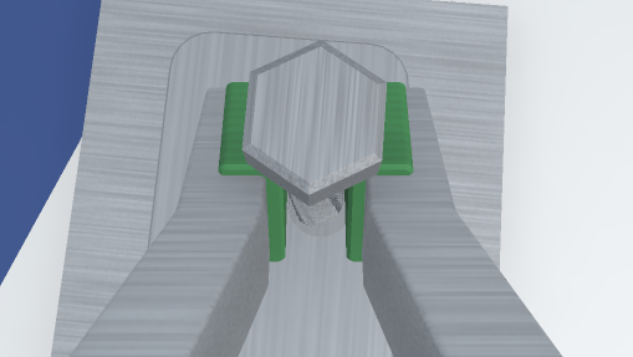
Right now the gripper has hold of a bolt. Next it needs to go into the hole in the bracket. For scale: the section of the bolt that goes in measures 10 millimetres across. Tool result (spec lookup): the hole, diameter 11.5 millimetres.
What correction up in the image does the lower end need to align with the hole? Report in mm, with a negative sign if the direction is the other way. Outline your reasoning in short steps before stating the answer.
Lower end at [315, 198], hole at [320, 204]
Gap along the axis ≈ 4.6 mm
Pushed straight in, it lands at [315, 202]
Its miss has a component of 1.8 px up in the image
Scale that way ≈ 5.63 px/mm
Offset = 1.8 / 5.63 = 0.3 mm
Final answer: -0.3

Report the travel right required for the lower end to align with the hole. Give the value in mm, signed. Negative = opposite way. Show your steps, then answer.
Lower end at [315, 198], hole at [320, 204]
Gap along the axis ≈ 4.6 mm
Pushed straight in, it lands at [315, 202]
Its miss has a component of 4.8 px left
Scale that way ≈ 5.66 px/mm
Offset = 4.8 / 5.66 = 0.8 mm
Final answer: 0.8
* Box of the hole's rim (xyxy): [287, 172, 352, 236]
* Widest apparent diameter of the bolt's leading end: 56 px
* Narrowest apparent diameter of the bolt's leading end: 55 px
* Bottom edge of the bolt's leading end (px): [315, 226]
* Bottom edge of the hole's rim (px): [320, 236]
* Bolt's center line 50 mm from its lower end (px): [315, 136]
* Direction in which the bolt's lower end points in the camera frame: [0.00, 0.25, 0.97]
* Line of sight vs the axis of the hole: 8 deg
